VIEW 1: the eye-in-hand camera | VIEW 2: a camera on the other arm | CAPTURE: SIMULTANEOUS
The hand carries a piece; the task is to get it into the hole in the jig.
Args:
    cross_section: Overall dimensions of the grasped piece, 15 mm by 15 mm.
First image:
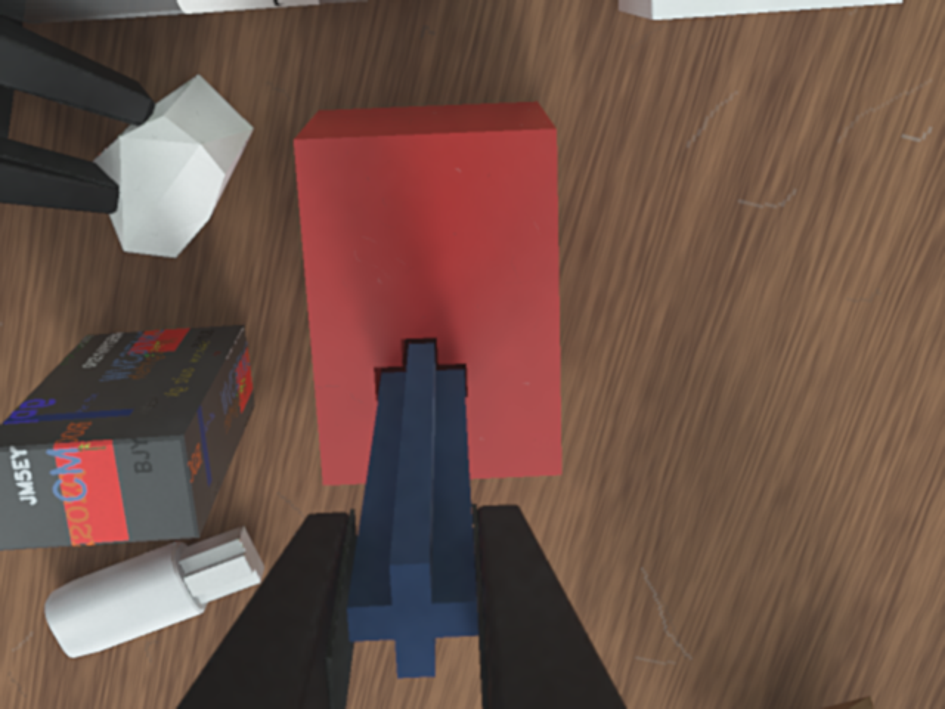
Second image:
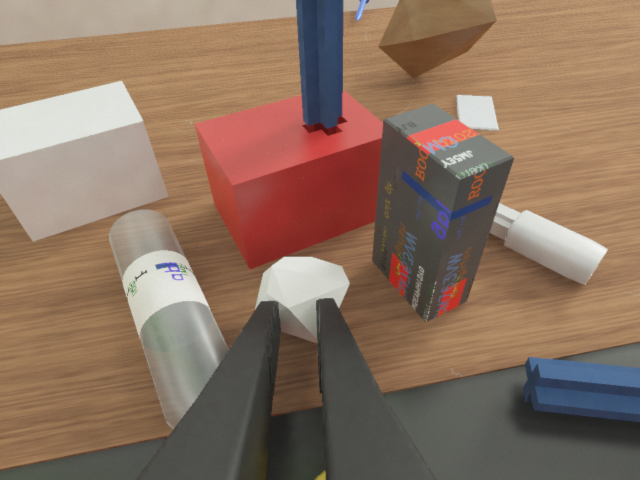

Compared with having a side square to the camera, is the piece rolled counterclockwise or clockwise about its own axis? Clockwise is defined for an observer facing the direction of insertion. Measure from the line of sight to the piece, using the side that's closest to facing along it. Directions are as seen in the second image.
counterclockwise
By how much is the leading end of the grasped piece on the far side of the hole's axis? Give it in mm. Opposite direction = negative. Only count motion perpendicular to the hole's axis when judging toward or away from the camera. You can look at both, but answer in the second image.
0.2
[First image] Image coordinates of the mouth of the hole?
[421, 382]
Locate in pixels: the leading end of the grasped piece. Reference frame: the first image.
[423, 383]
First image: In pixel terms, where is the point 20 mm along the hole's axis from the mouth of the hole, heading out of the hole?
[419, 422]
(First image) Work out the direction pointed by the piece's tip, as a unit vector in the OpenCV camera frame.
[-0.02, -0.31, 0.95]
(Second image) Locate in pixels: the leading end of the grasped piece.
[322, 118]
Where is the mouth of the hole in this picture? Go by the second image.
[324, 123]
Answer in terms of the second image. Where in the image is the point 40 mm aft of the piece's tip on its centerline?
[320, 8]
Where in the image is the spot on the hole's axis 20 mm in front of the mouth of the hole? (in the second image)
[323, 74]
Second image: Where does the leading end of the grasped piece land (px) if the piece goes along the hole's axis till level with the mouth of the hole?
[322, 123]
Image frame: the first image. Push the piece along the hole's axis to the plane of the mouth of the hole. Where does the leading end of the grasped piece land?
[423, 379]
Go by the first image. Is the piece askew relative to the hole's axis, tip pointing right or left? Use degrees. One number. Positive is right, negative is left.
0
